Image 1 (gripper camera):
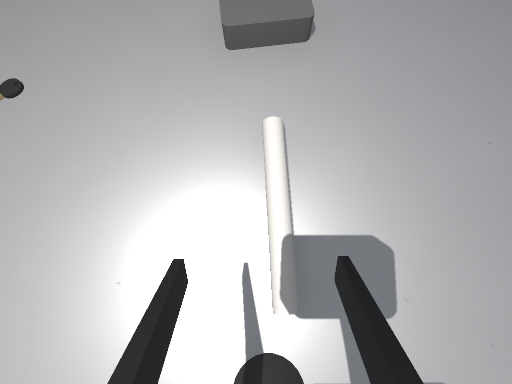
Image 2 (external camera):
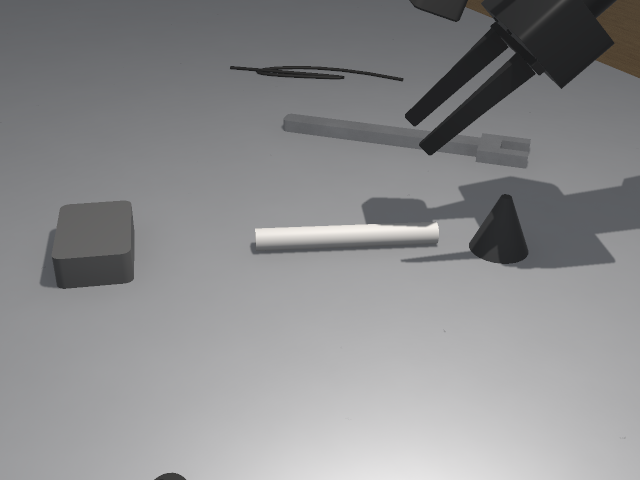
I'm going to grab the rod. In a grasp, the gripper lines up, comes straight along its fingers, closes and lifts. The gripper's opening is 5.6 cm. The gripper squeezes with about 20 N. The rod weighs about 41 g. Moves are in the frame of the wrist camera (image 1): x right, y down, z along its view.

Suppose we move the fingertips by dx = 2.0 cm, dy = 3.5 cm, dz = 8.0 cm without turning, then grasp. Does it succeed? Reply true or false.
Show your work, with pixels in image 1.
Open fingertips: (246, 284) and (326, 282)
Their height above the table: 2.1 cm
Way in: clear.
The fingers overlap it by 0.4 cm from their tips.
They meet a corner or a slope.
That's too steep for friction to hold.
Answer: false
